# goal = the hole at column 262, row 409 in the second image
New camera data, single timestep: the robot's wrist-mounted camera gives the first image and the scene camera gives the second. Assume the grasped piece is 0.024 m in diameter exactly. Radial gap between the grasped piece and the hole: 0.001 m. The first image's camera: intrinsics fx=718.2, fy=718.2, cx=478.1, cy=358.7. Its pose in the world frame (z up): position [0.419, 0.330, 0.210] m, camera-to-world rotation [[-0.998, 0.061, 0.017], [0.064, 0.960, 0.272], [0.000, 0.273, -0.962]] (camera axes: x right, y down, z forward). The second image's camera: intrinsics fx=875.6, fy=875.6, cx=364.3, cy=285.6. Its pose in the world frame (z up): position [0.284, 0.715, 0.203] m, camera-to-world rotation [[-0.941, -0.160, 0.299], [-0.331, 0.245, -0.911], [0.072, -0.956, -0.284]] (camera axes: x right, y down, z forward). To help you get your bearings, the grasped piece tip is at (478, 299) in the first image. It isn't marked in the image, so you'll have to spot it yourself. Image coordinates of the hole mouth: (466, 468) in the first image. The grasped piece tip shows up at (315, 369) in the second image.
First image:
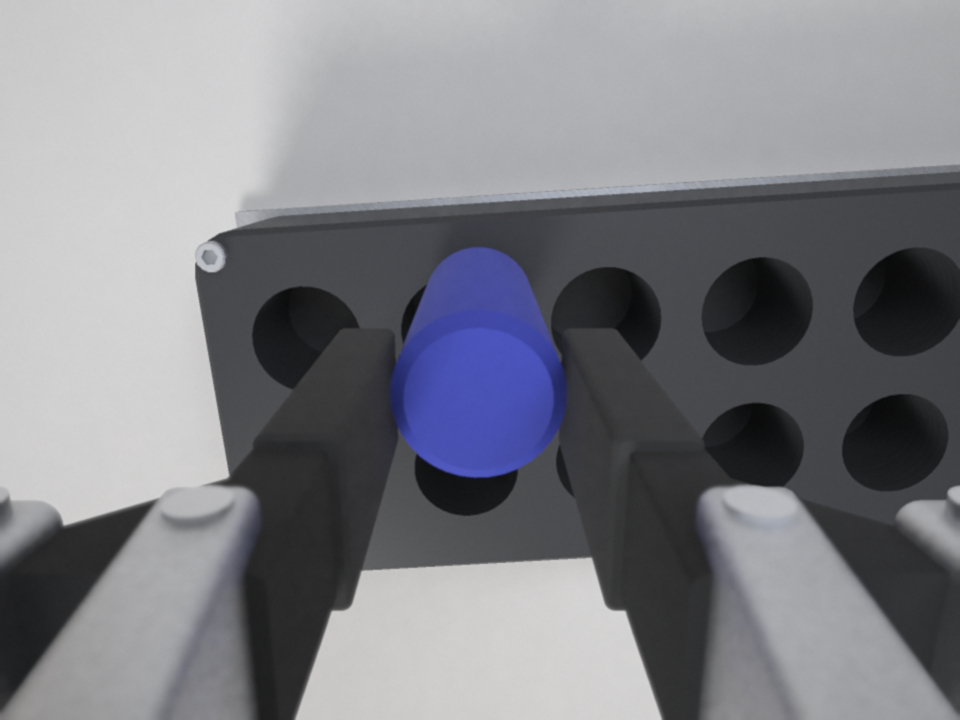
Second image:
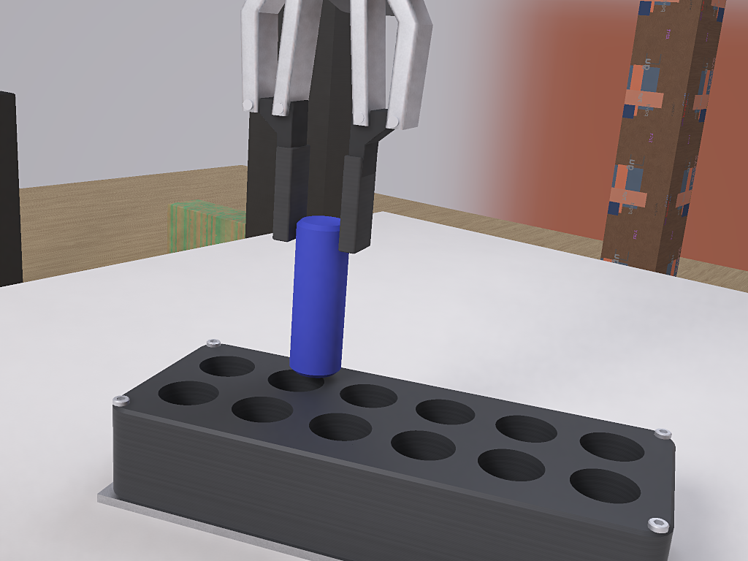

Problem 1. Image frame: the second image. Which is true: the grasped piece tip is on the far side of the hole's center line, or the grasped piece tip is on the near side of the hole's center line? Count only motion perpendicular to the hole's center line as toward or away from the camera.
far side
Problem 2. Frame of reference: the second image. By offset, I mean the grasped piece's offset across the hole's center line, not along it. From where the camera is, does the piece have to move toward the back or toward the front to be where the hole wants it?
front
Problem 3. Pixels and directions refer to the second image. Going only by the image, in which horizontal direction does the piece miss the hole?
Rightward
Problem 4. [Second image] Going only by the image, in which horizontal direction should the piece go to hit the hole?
Leftward
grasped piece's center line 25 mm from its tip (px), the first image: (478, 323)
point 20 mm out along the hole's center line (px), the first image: (464, 506)
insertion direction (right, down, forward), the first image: [0.00, -0.27, 0.96]
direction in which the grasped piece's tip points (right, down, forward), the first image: [0.00, -0.27, 0.96]
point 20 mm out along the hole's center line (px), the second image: (264, 365)
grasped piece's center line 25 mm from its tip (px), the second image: (318, 318)
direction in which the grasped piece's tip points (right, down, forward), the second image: [-0.07, 0.96, 0.28]
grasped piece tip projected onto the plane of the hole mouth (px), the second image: (314, 376)
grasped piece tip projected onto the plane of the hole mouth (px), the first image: (478, 296)
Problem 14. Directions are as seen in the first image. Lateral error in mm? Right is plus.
2 mm
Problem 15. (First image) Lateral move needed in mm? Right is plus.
-2 mm
